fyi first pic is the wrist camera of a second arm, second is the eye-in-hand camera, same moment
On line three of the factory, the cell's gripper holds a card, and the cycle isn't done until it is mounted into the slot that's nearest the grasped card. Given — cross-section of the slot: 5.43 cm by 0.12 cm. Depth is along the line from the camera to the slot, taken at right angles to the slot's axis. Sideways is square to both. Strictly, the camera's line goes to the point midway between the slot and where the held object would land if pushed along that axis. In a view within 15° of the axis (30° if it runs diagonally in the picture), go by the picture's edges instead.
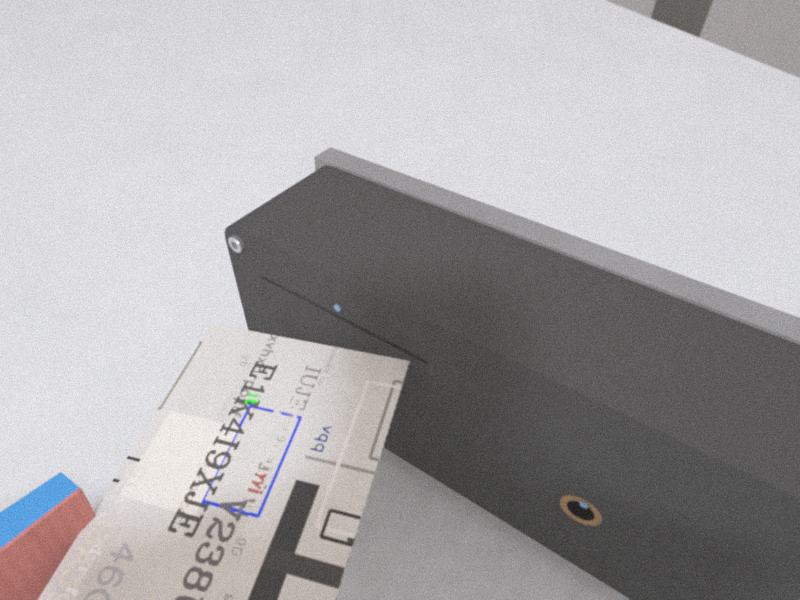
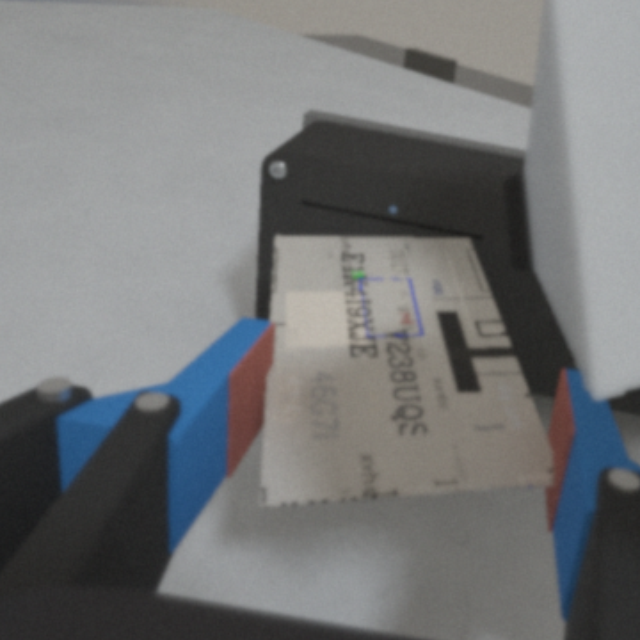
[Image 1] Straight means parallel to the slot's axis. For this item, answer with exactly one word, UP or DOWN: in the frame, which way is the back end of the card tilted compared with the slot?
DOWN
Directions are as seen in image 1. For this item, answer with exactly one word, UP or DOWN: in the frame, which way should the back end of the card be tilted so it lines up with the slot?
UP
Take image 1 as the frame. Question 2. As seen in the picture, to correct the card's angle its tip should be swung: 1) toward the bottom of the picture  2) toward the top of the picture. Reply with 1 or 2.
1
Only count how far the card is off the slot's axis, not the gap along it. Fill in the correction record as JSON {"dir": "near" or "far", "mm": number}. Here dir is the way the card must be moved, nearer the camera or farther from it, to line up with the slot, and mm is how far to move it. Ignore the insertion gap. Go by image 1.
{"dir": "near", "mm": 3.1}
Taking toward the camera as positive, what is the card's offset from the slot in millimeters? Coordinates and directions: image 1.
-3.1 mm
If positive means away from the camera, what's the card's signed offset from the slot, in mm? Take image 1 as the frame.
+3.1 mm
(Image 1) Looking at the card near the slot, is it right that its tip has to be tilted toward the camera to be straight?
Yes
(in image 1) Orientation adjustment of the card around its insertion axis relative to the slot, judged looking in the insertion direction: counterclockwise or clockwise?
clockwise
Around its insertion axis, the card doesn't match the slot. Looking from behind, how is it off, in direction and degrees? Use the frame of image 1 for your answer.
Counter-clockwise by 2.1°
